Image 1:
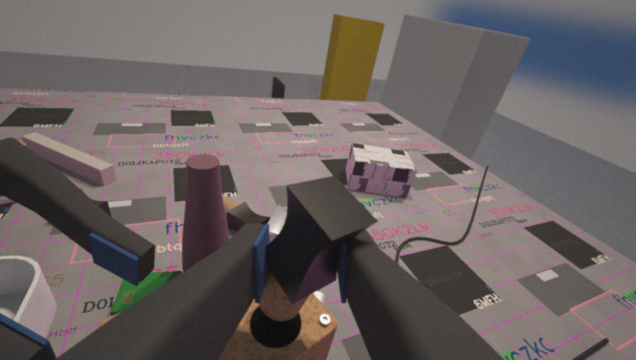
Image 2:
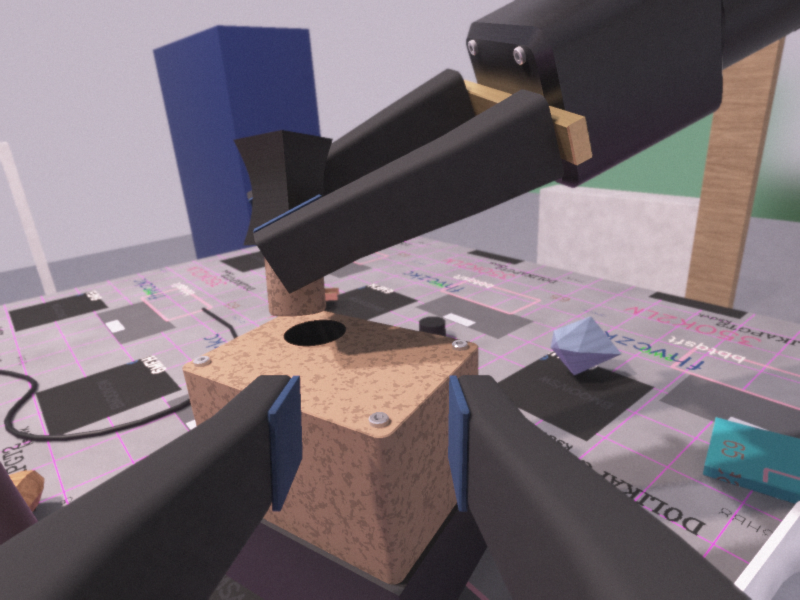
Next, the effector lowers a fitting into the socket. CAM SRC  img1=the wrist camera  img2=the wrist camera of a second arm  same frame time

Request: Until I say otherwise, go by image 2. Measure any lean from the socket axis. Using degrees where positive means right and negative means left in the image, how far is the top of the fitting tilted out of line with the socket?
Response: 3°
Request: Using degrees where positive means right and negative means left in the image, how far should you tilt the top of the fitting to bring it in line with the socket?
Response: -3°
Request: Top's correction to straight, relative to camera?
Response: 13° toward the camera.
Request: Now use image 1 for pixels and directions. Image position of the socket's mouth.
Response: (276, 322)
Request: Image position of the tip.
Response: (279, 299)
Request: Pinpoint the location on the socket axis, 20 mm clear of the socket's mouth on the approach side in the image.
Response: (280, 293)
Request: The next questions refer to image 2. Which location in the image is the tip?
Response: (298, 311)
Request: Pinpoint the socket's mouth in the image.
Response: (315, 332)
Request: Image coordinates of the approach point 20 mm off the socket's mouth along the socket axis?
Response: (308, 280)
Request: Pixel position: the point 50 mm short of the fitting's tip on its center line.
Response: (286, 167)
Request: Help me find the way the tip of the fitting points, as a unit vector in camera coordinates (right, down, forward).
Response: [0.05, 0.99, 0.14]
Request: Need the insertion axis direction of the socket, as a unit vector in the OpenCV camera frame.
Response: [0.06, 0.93, 0.37]
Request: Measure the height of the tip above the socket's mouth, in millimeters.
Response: 9.0 mm
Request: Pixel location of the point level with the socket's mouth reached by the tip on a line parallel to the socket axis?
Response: (301, 334)
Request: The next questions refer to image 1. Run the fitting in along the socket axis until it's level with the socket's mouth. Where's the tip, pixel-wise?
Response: (277, 312)
